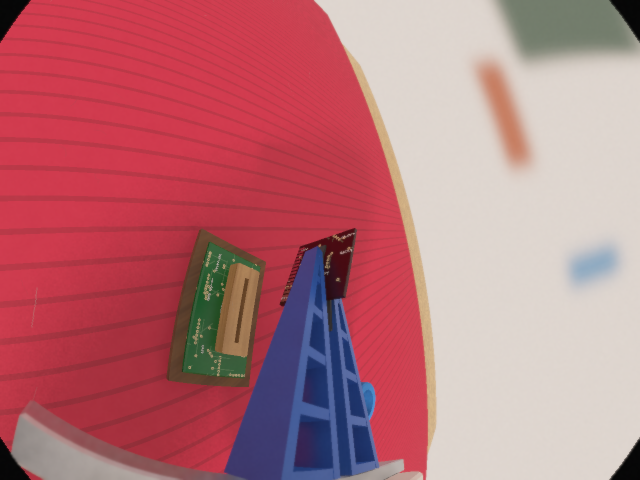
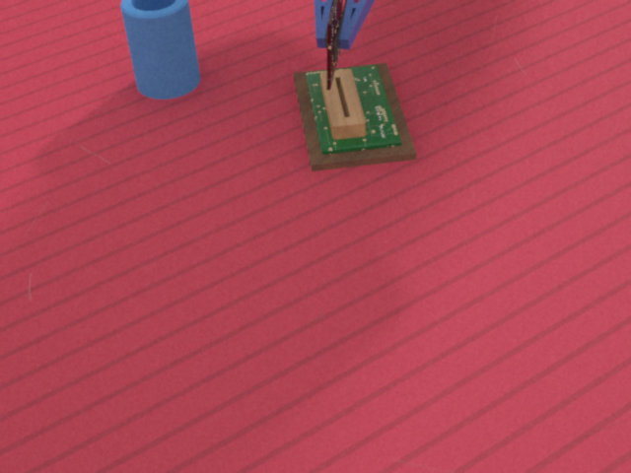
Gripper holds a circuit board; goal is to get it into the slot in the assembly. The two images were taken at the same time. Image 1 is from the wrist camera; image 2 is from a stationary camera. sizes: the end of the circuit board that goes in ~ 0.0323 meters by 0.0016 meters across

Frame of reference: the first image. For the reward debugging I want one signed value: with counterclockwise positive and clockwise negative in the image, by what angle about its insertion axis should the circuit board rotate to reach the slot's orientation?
16.2°
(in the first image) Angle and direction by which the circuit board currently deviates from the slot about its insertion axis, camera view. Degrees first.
16.2° clockwise
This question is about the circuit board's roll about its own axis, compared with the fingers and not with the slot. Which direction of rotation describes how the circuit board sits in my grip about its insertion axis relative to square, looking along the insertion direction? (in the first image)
Counterclockwise
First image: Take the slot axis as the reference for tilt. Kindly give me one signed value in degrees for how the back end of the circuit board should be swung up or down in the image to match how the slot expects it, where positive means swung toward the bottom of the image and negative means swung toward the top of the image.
+3.0°
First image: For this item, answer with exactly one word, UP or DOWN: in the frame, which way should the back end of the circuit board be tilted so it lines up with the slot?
DOWN
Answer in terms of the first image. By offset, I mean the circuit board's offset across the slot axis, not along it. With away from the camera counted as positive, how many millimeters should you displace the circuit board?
-11 mm
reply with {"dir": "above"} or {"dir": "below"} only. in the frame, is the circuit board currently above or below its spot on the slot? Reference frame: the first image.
{"dir": "above"}
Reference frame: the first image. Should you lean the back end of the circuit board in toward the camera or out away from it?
away
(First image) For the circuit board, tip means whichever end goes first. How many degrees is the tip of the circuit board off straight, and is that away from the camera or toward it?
2.1°, away from the camera
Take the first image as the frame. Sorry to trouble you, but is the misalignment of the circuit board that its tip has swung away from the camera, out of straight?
Yes
